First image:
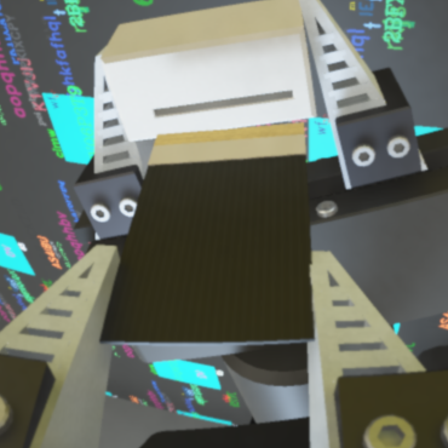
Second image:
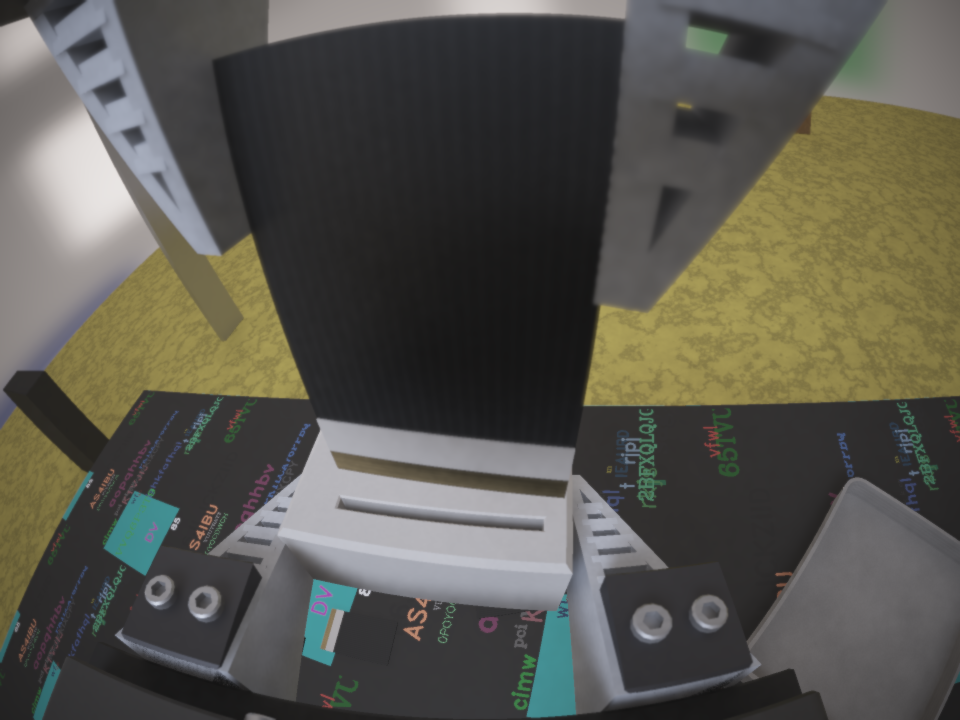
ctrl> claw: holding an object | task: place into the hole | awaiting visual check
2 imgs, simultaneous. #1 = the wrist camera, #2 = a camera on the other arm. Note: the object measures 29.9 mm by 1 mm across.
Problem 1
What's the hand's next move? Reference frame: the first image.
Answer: Twist the object 3° anticlockwise, as seen from its tail end. Shift the object 2 mm to the left. Then slide it straight in.
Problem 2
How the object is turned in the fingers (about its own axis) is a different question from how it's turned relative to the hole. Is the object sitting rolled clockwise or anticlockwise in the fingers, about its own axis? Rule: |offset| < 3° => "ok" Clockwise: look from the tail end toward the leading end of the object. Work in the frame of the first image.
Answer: Anticlockwise
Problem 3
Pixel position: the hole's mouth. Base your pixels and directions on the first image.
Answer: (222, 104)
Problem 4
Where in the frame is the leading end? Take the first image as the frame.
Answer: (229, 130)
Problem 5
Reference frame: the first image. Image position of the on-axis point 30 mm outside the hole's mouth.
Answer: (209, 197)
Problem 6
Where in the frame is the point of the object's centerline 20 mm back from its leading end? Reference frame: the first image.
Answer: (220, 197)
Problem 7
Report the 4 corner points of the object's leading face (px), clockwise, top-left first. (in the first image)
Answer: (158, 134), (302, 122), (302, 126), (159, 138)
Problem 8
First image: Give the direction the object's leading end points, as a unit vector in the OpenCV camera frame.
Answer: [0.04, -0.52, 0.85]
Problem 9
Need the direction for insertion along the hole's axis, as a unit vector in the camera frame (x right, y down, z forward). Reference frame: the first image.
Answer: [0.02, -0.52, 0.85]
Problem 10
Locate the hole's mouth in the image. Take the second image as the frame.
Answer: (437, 515)
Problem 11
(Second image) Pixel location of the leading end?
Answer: (446, 482)
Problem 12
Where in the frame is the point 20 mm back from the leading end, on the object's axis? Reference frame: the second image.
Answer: (428, 365)
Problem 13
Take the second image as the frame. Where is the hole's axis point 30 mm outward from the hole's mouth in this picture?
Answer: (410, 359)
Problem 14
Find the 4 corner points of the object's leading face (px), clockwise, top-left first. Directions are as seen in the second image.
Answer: (342, 462), (562, 491), (562, 498), (339, 468)
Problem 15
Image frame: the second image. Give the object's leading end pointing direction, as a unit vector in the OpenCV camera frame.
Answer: [0.03, 0.75, 0.66]
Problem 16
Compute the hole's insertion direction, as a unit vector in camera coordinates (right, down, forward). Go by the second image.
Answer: [0.02, 0.75, 0.66]
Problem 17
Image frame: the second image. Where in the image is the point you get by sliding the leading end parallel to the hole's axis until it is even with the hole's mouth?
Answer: (451, 519)
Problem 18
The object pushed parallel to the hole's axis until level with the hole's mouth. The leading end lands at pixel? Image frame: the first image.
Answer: (232, 104)
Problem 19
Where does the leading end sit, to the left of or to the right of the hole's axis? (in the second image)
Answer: Right
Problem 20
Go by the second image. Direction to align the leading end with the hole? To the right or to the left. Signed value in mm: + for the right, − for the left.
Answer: -2
